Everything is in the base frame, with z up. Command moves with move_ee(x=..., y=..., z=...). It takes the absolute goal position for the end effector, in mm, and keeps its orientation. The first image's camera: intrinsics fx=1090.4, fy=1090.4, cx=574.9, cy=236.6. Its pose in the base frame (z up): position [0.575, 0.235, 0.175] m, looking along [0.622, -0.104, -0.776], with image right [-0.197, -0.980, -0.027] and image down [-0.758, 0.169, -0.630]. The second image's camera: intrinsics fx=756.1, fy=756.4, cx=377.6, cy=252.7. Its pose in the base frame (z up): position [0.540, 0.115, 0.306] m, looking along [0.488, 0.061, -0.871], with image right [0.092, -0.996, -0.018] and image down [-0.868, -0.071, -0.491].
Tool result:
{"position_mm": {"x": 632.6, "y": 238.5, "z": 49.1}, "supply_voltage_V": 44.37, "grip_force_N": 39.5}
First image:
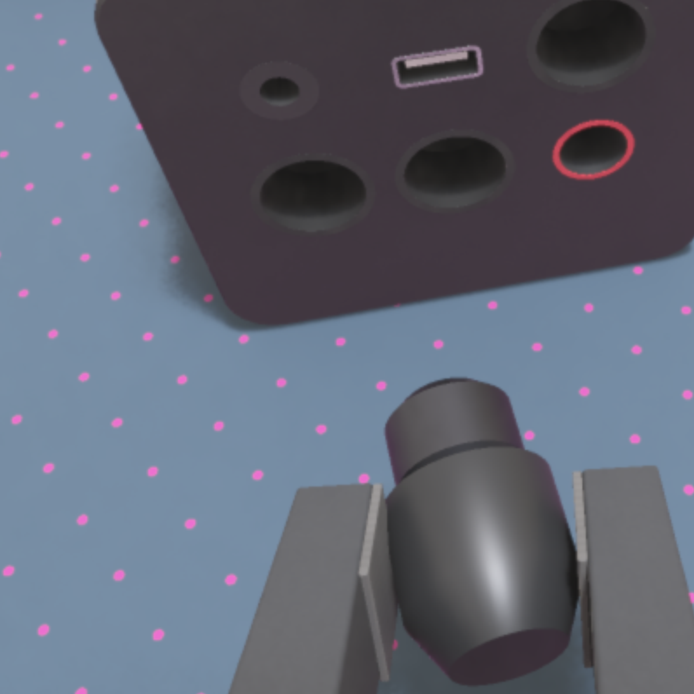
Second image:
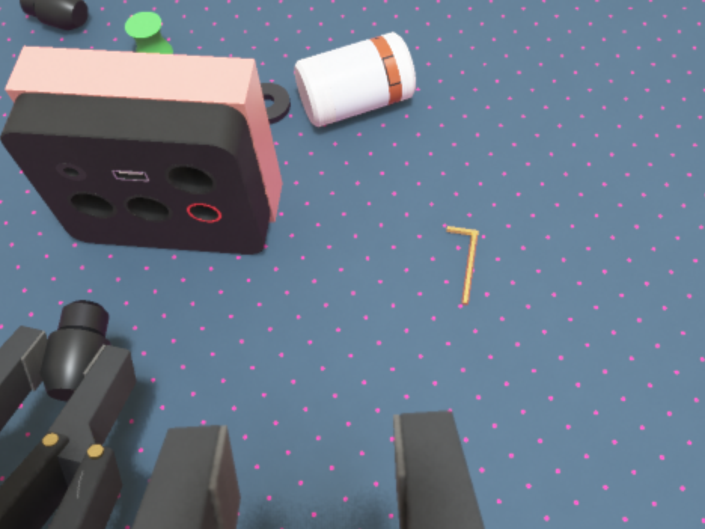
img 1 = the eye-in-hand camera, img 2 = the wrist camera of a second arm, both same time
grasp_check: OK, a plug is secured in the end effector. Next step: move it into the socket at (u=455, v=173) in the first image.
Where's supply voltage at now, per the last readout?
44.37 V
